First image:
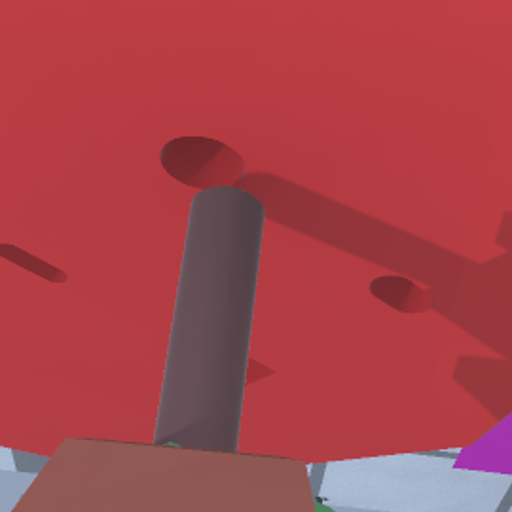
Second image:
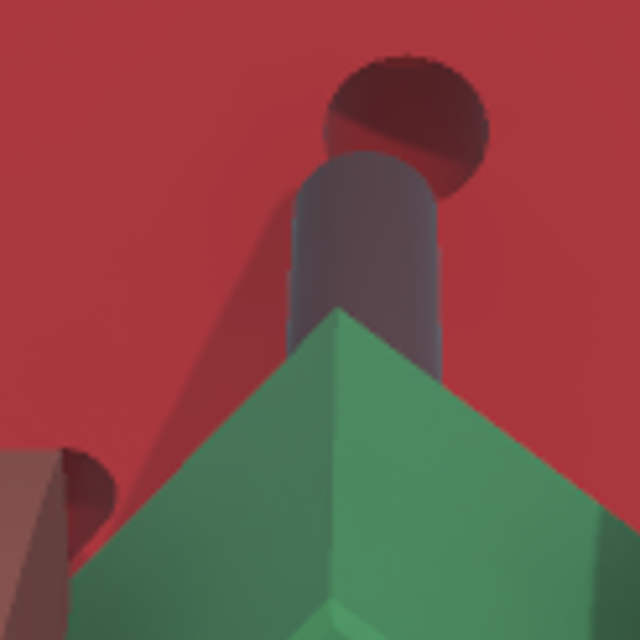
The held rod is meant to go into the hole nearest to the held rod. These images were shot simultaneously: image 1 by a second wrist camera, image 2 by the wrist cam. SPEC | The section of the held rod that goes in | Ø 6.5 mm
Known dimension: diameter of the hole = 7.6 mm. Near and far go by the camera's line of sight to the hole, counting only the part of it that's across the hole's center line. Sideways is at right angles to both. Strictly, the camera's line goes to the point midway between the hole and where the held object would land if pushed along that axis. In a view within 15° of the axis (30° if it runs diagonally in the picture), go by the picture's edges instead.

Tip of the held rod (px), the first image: (228, 205)
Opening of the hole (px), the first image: (203, 163)
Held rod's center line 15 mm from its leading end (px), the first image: (209, 346)
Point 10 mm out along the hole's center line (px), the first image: (184, 253)
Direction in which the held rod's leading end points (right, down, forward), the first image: [-0.04, -0.85, 0.53]
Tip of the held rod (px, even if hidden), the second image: (365, 211)
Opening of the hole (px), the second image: (406, 132)
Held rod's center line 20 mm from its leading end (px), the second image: (363, 441)
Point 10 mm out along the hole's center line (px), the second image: (407, 226)
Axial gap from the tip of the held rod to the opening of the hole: 2.9 mm
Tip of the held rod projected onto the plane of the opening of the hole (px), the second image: (365, 185)
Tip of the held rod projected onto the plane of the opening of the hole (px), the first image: (233, 180)
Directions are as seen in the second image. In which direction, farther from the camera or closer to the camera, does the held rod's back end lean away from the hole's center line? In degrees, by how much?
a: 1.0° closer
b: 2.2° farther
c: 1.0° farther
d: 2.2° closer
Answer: b
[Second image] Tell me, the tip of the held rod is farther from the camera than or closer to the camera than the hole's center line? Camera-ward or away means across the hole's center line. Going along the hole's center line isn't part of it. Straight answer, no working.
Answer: Farther
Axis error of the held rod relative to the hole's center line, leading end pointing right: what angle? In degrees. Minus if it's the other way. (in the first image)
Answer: -2.2
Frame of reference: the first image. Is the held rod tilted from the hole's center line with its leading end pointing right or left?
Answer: Left
